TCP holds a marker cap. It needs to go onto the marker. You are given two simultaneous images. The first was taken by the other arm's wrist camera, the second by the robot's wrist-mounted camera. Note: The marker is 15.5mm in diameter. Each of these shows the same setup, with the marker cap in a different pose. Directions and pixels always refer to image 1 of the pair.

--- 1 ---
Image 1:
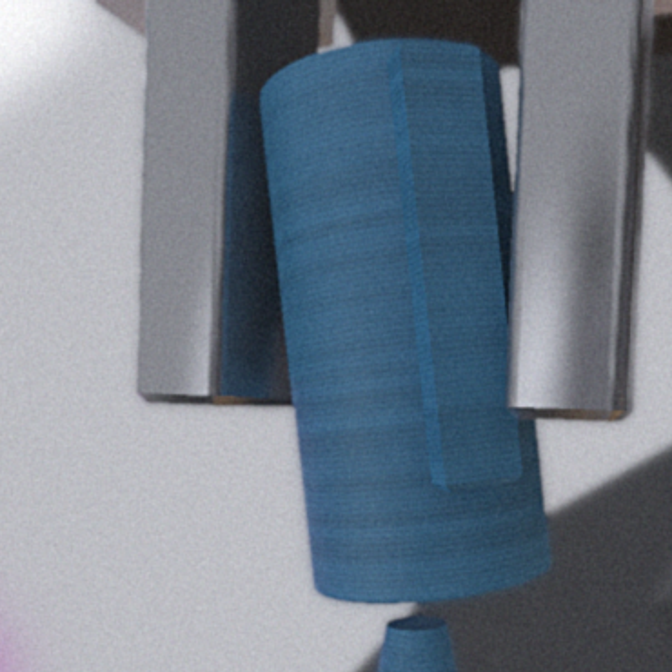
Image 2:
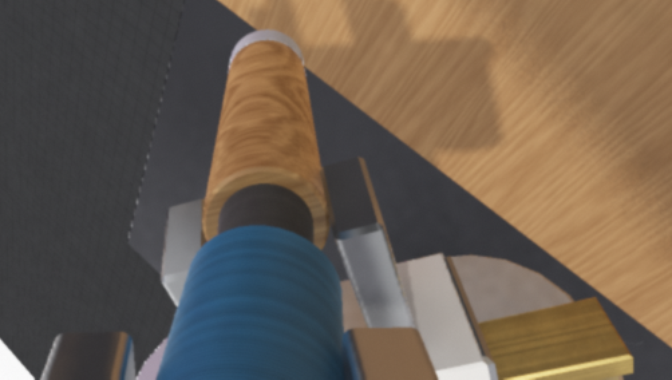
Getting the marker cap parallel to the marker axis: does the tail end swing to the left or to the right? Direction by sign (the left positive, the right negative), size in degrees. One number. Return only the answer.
-4

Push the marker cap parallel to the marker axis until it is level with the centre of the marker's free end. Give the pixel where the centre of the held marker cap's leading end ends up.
[432, 606]

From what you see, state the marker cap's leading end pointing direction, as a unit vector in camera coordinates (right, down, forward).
[0.11, 0.99, 0.03]

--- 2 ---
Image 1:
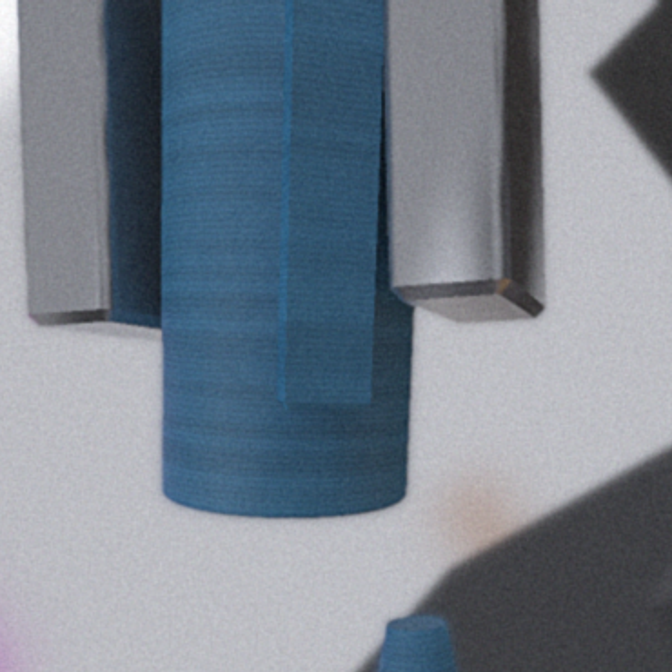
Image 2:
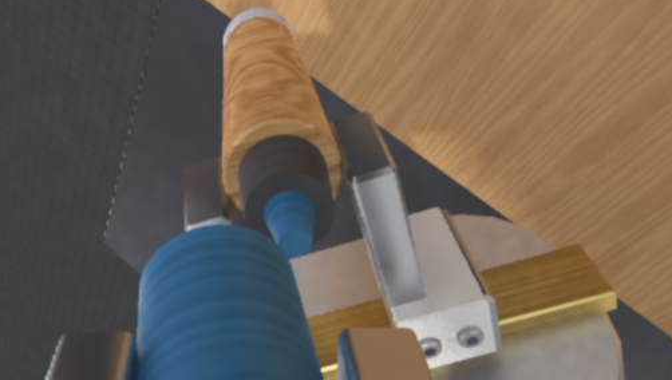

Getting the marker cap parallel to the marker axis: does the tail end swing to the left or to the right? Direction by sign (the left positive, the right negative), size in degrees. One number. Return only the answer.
4

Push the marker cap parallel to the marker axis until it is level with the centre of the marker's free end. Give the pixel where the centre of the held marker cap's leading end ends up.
[290, 613]

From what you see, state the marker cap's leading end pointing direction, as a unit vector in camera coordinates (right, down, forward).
[-0.04, 0.99, 0.12]

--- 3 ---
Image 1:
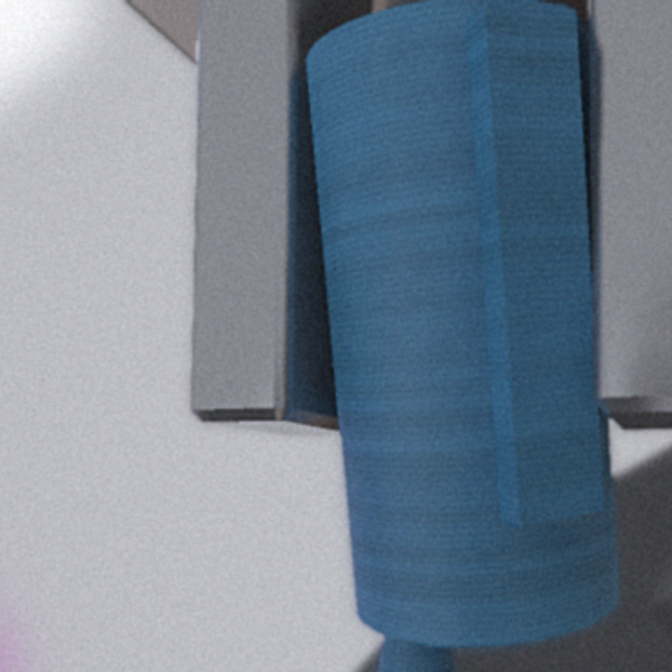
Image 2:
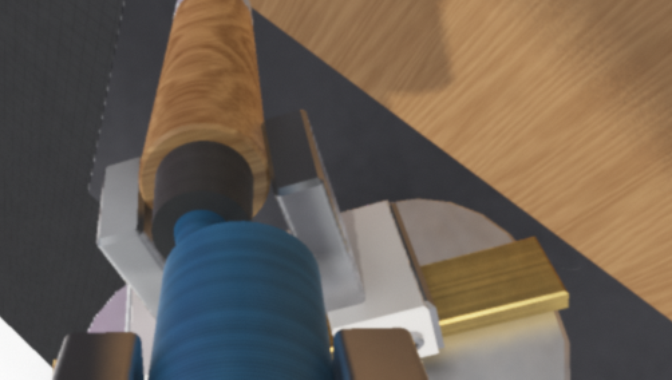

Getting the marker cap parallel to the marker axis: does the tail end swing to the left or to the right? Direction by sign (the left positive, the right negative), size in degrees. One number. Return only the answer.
-3

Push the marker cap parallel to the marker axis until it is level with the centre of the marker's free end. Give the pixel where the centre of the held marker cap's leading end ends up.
[486, 624]

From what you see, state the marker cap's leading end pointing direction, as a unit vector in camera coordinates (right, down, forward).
[0.08, 0.99, 0.10]
